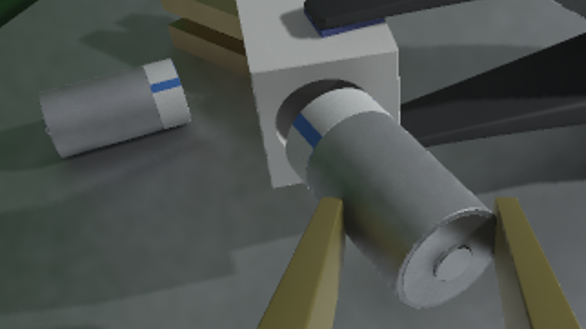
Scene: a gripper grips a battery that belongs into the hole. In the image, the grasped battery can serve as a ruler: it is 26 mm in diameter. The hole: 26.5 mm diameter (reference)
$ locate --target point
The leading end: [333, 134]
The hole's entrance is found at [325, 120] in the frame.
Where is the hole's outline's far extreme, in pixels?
[336, 156]

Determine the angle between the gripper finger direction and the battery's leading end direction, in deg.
38 degrees

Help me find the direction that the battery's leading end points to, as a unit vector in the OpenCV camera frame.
[-0.55, -0.56, 0.62]

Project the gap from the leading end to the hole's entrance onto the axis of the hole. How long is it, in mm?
14.2 mm

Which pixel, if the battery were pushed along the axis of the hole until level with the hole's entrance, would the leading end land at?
[323, 100]

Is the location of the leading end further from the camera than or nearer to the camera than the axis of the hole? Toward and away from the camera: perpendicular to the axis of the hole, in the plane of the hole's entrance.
Nearer

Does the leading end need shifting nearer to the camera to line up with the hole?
No

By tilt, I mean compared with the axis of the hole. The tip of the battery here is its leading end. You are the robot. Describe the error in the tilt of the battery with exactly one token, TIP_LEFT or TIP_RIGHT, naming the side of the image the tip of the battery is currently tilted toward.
TIP_LEFT

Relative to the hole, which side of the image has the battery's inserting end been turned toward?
Left
